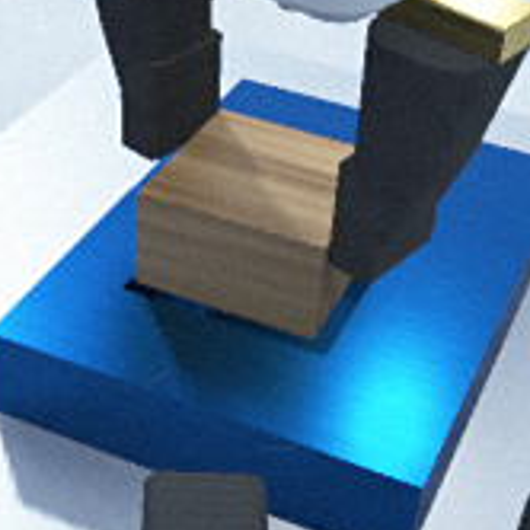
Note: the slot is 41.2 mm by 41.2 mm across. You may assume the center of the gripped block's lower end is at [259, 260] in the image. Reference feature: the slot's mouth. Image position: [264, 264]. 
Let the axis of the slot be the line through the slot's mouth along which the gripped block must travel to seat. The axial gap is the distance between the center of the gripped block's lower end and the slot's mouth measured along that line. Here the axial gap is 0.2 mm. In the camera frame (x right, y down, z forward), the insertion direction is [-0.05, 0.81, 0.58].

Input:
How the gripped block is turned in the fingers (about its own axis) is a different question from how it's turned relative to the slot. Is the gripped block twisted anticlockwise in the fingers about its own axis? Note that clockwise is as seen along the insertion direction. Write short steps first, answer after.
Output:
Across its leading end, its midline runs from [177, 234] to [346, 287]
Square in the fingers, that would run from [192, 222] to [332, 301]
So it's rolled about 18° anticlockwise
Final answer: Yes
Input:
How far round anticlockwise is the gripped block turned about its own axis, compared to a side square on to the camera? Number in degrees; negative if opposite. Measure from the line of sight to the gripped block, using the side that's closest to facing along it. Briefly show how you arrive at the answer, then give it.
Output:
Across its leading end, its midline runs from [177, 234] to [346, 287]
Square to the camera, that would run from [168, 251] to [351, 269]
So it's rolled about 20° clockwise
Final answer: -20
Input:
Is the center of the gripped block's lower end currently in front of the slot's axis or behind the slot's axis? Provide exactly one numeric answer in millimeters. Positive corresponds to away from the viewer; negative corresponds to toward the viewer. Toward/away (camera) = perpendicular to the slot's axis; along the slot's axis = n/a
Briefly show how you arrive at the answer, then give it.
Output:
Leading end at [259, 260], slot at [264, 264]
Gap along the axis ≈ 0.2 mm
Pushed straight in, it lands at [259, 261]
Its miss has a component of 2.8 px away from the viewer
Scale that way ≈ 2.94 px/mm
Offset = 2.8 / 2.94 = 1.0 mm
Final answer: 1.0
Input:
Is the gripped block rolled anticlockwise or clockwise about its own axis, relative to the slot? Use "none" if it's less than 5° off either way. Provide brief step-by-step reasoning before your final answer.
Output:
Across its leading end, its midline runs from [177, 234] to [346, 287]
Matched to the slot, that would run from [177, 234] to [346, 287]
So it's rolled about 0°
Final answer: none
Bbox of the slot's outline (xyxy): [121, 187, 396, 356]
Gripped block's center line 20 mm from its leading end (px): [268, 173]
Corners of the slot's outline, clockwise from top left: [212, 187], [396, 242], [325, 356], [121, 288]
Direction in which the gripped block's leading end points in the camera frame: [-0.06, 0.81, 0.58]
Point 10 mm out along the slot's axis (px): [268, 222]
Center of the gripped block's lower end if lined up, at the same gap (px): [264, 263]
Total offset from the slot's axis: 1.3 mm
